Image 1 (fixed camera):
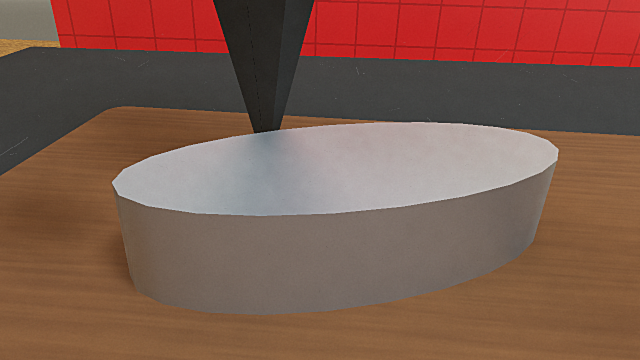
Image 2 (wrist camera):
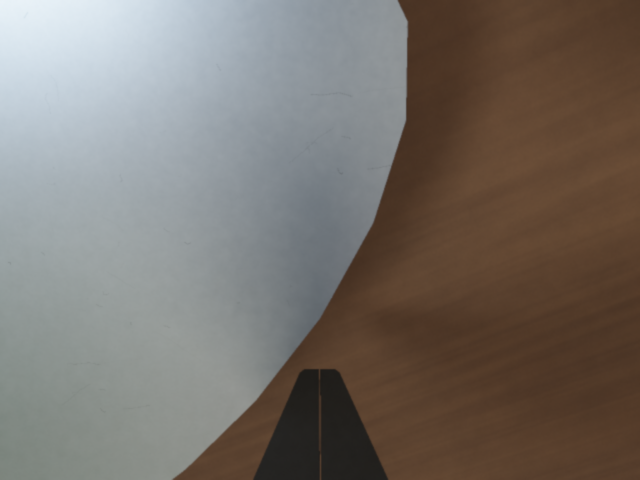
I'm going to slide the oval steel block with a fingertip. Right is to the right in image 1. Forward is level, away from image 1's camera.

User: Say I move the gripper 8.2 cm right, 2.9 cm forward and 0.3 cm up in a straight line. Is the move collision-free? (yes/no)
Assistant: yes
